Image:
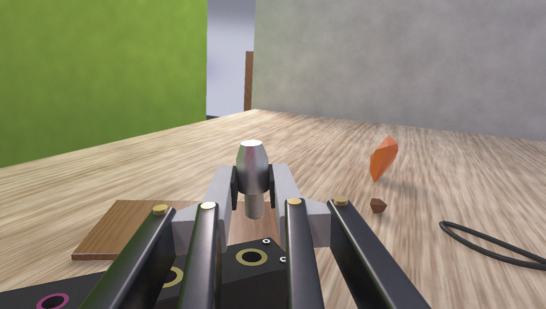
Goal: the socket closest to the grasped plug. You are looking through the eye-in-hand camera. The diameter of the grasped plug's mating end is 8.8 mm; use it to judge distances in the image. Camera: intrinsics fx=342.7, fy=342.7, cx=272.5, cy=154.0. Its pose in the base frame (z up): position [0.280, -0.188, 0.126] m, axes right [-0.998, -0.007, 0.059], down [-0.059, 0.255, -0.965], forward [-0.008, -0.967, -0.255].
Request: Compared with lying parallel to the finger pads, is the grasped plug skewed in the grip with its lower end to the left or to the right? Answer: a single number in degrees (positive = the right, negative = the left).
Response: 0

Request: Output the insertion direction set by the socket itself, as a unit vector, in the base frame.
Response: [0.00, 0.00, -1.00]

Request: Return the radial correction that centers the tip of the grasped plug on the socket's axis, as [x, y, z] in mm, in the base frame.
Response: [0.4, 5.0, 0.0]

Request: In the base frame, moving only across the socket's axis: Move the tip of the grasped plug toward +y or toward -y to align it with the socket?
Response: +y

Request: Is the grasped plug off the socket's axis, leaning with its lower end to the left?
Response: No

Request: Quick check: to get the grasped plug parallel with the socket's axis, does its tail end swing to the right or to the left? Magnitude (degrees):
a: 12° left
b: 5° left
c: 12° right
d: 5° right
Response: d

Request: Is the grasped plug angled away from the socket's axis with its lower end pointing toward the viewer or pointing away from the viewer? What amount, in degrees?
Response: 3° away

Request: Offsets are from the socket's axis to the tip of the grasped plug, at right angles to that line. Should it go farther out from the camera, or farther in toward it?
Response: Farther in toward the camera, 5.0 mm.

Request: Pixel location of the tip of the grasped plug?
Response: (255, 216)

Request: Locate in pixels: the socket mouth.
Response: (251, 256)

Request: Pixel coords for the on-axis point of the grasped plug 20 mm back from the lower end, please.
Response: (253, 176)

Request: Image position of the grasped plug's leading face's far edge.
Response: (255, 213)

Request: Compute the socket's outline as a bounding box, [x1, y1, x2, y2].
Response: [241, 251, 261, 262]

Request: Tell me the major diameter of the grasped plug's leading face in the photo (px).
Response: 13

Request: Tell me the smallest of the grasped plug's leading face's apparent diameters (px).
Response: 6

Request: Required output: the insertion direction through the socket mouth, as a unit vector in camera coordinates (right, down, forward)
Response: [-0.06, 0.97, 0.25]

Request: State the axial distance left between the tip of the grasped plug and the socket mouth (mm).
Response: 18.2

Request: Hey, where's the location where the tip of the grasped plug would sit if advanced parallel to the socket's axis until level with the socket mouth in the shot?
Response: (253, 251)

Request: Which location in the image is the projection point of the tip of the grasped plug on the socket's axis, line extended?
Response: (253, 221)

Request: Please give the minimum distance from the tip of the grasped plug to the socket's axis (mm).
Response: 5.0
